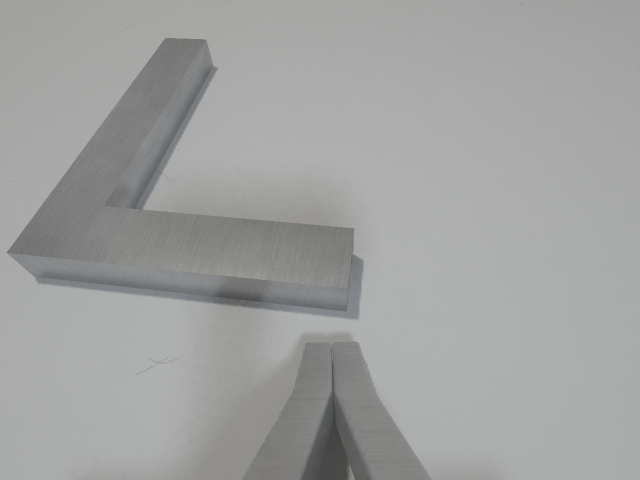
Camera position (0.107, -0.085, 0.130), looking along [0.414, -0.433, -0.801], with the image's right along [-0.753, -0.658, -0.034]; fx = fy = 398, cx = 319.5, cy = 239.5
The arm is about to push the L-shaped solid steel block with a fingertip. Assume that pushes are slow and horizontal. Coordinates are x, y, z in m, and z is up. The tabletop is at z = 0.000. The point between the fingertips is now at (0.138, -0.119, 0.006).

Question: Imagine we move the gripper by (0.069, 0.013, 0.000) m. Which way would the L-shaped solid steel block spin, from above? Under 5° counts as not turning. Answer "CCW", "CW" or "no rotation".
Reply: no rotation

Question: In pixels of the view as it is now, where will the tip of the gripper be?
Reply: (169, 267)

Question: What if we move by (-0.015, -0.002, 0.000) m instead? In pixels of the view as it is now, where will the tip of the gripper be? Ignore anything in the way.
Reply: (374, 385)

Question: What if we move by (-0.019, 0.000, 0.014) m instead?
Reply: (386, 385)
